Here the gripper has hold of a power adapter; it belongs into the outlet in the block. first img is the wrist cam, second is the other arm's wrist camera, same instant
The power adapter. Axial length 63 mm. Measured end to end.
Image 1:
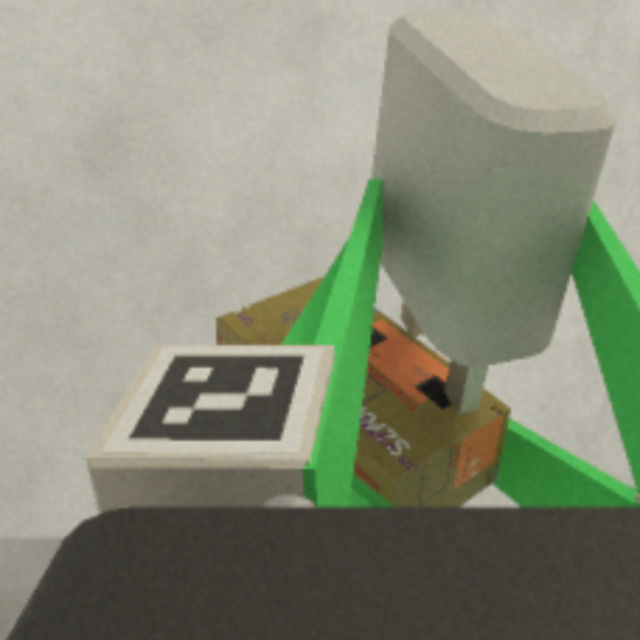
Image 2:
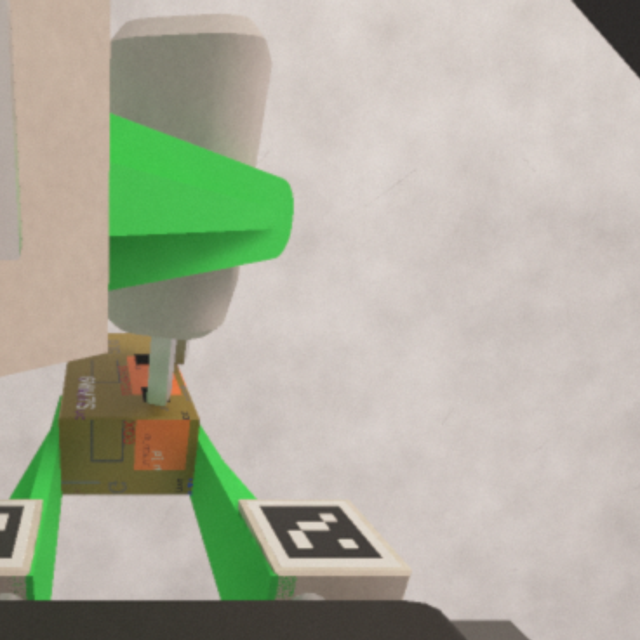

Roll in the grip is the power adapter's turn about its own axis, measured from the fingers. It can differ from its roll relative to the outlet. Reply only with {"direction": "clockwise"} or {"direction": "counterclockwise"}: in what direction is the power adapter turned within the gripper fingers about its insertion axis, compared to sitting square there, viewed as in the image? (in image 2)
{"direction": "counterclockwise"}
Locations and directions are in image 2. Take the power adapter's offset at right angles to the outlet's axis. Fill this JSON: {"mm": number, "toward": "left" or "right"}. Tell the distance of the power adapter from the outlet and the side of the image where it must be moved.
{"mm": 5, "toward": "left"}
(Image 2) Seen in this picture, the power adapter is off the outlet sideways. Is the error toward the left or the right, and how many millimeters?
Toward the right, 5 mm
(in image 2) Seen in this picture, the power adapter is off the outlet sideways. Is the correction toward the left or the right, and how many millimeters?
Toward the left, 5 mm
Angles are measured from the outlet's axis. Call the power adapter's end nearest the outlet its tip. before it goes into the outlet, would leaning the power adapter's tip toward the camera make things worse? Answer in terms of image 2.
no
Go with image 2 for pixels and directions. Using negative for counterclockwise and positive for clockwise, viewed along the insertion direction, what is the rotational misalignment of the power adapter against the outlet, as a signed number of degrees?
+19°
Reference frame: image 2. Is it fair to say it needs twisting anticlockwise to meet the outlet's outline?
Yes
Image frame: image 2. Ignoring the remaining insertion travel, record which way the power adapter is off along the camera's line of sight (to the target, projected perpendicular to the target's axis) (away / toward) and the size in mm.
Toward, 5 mm
